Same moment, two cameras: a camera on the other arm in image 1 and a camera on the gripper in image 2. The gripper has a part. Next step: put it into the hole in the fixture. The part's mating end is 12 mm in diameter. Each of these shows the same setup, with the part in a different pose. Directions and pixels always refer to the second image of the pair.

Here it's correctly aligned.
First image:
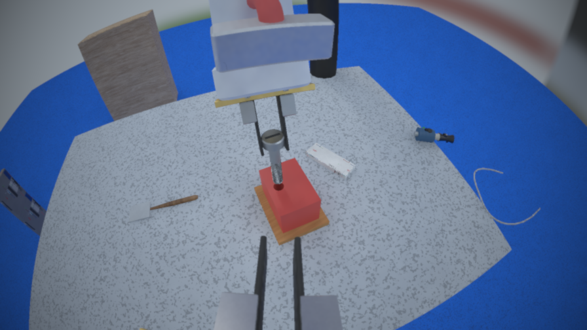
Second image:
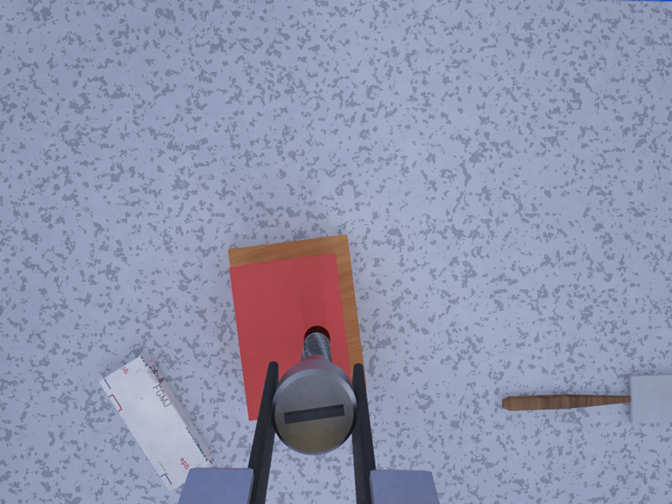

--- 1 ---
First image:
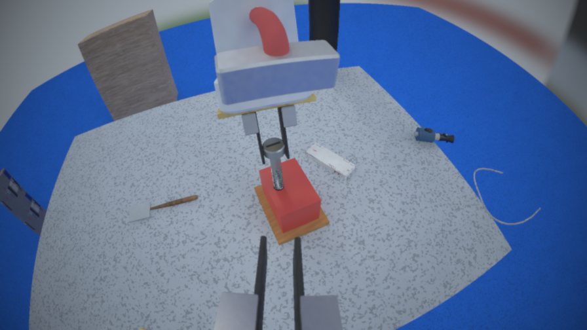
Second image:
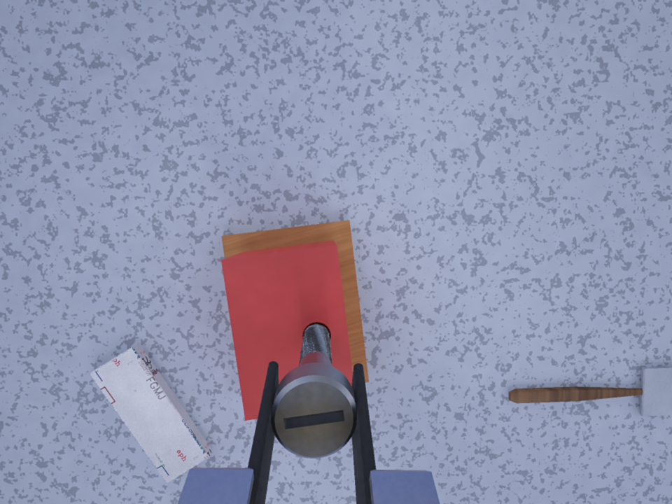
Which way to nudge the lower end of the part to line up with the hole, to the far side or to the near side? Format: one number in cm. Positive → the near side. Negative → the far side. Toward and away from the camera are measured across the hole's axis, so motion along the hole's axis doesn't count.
+0.02

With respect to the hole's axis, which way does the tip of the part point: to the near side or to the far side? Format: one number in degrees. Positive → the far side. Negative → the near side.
0.0
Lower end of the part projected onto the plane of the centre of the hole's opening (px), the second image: (316, 336)
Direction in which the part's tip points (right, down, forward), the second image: [-0.04, -0.08, 1.00]

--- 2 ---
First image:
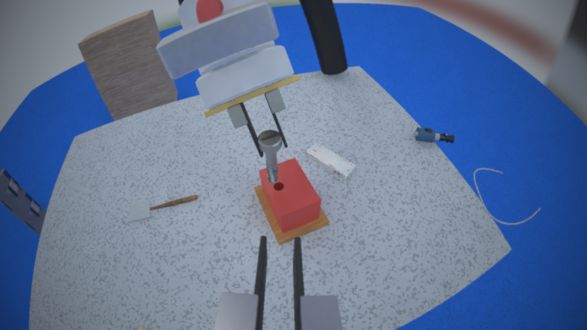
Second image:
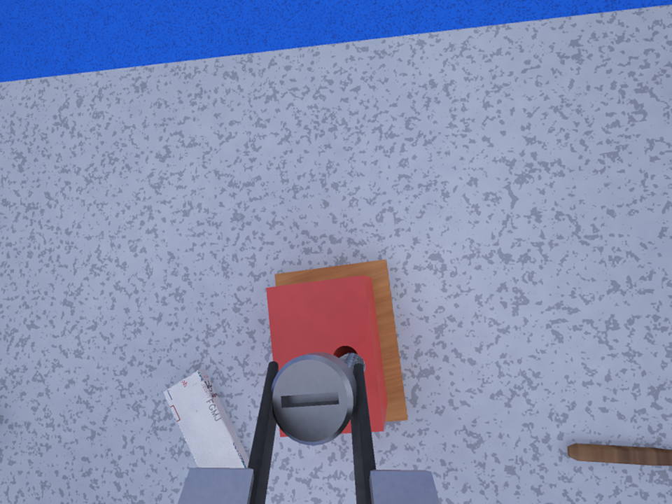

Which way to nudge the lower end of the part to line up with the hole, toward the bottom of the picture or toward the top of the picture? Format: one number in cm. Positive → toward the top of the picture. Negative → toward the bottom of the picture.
+0.03

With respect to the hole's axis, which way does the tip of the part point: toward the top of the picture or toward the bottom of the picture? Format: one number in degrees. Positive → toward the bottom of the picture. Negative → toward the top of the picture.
+4.2
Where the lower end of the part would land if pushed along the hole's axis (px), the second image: (356, 360)
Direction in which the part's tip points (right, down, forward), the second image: [0.20, 0.17, 0.96]

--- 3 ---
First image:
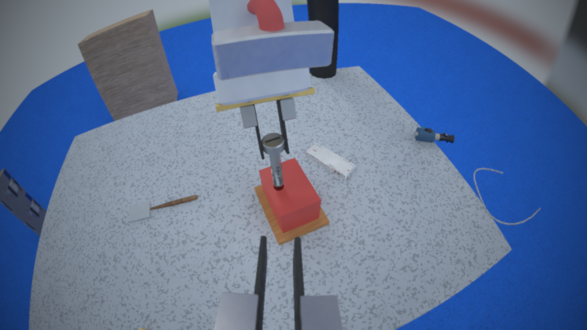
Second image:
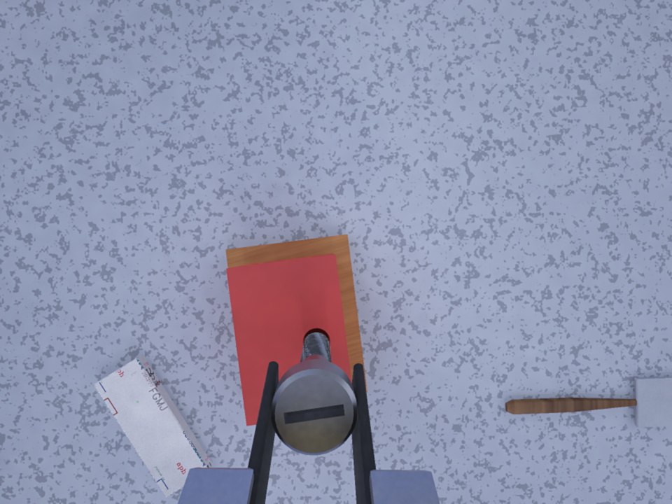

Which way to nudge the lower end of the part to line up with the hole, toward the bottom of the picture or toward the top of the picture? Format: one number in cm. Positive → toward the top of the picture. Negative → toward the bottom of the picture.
-0.03

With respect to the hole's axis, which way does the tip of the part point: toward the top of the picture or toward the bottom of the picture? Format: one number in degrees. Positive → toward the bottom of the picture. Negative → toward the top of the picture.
0.0
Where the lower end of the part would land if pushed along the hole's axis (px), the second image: (316, 341)
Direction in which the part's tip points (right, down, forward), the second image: [-0.04, 0.00, 1.00]

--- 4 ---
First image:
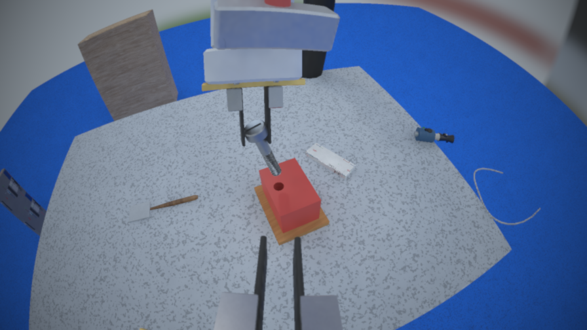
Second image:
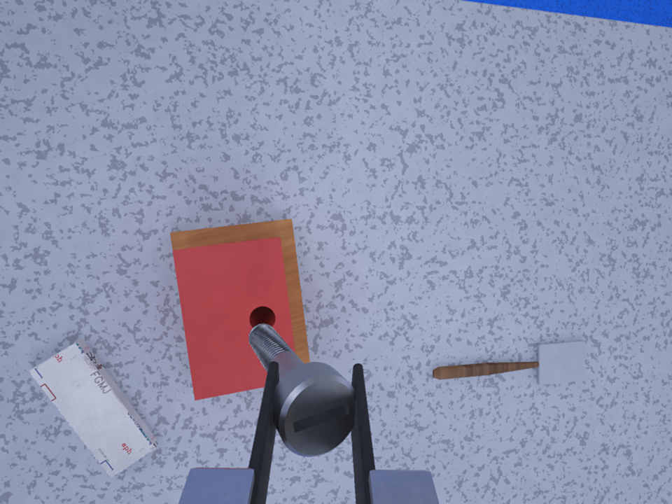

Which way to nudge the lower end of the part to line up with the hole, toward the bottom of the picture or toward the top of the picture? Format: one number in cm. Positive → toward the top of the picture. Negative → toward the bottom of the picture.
+0.23

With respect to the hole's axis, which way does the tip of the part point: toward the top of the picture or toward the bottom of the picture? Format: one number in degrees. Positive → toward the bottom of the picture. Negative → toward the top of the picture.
-3.5
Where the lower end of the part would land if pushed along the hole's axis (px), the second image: (262, 323)
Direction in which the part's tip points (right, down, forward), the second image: [-0.41, -0.10, 0.91]

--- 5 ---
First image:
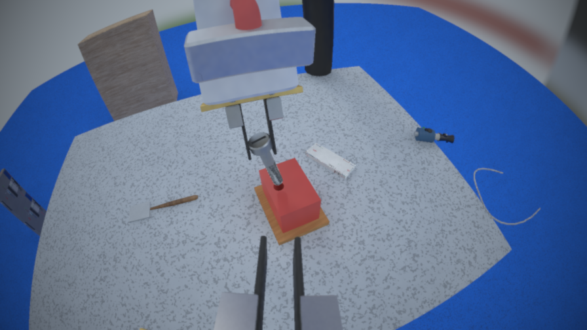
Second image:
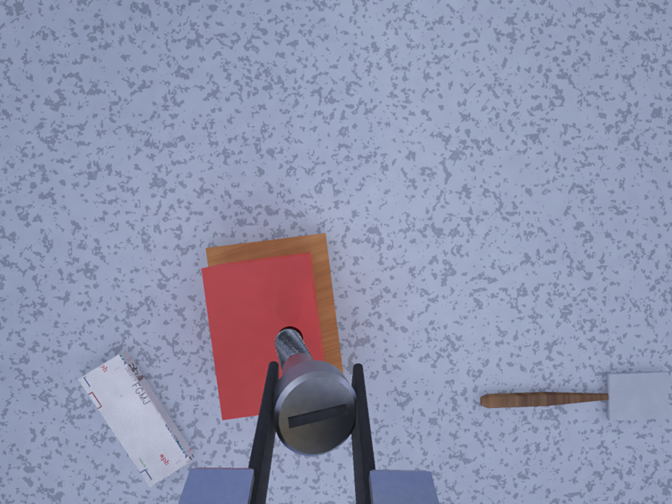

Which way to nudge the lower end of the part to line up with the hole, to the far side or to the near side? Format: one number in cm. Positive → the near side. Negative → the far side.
-0.27
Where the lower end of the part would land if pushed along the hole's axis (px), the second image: (290, 333)
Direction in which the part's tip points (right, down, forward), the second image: [-0.24, -0.04, 0.97]
